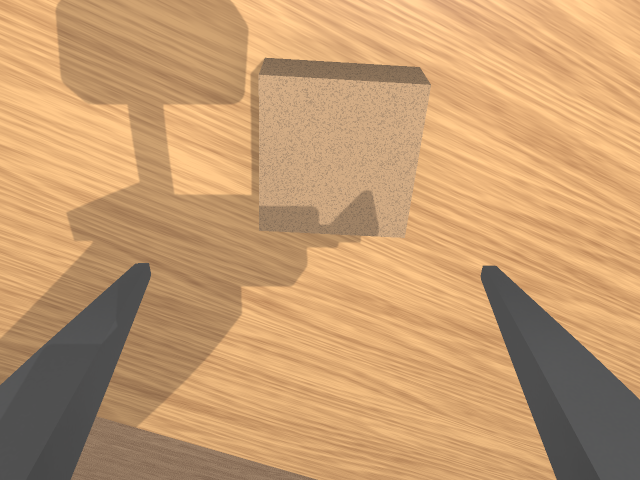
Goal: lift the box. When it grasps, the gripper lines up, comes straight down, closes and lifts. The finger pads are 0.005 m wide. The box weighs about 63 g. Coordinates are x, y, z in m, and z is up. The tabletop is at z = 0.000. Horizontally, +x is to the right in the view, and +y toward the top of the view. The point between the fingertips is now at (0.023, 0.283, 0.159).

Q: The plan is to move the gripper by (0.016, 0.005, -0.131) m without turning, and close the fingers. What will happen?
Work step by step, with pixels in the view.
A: Open fingertips: (248, 110) and (446, 112)
Their height above the table: 0.028 m
Way in: clear.
The fingers overlap it by 0.006 m from their tips.
Width at the pads: 0.083 m
Once gripped, the pads press on it head-on.
Weight: about 63 g
Center of mass: (337, 151), 0.026 m horizontally from the middle of where it's gripped
The pads can hold that.
Answer: It's held firmly, and lifts cleanly.
